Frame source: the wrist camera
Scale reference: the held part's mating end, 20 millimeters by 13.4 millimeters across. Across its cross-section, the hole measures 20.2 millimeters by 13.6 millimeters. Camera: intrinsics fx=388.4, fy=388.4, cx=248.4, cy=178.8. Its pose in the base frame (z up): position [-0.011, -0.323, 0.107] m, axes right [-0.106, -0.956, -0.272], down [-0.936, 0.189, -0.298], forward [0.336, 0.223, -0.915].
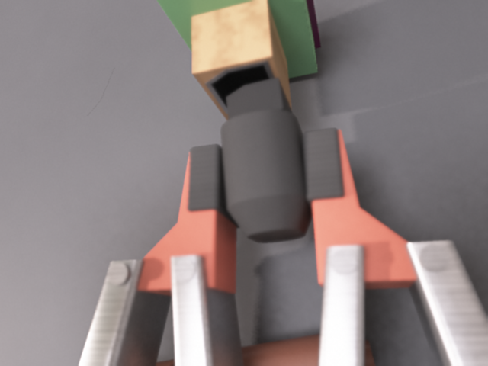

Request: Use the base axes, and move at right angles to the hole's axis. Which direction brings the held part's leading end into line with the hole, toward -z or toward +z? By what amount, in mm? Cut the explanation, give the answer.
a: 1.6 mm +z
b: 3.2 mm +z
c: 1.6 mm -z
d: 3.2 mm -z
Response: b
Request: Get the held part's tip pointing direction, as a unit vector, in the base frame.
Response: [1.00, -0.01, 0.03]
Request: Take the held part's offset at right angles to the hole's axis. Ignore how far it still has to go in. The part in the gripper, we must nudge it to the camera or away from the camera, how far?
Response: To the camera, 2.5 mm.
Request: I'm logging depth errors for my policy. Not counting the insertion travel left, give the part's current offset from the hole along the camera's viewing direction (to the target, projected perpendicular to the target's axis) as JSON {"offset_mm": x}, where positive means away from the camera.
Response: {"offset_mm": 2.5}
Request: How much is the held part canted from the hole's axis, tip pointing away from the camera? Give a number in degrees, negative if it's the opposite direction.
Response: -1
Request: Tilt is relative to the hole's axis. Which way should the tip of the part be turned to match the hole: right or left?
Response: Right
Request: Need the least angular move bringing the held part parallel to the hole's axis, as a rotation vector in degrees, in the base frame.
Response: [0, 1, -2]
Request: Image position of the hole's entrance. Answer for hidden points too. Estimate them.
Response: (246, 93)
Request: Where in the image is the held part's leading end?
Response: (260, 103)
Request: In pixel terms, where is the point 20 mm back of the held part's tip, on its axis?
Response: (269, 178)
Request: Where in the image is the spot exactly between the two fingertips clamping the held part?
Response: (269, 154)
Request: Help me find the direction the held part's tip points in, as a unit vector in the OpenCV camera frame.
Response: [-0.10, -0.95, 0.31]
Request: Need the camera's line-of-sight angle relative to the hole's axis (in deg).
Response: 59
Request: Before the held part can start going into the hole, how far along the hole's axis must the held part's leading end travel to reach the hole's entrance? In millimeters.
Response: 1.5 mm
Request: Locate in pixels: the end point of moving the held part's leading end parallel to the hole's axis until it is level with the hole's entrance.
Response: (260, 98)
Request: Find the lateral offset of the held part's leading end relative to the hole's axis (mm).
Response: 4.1
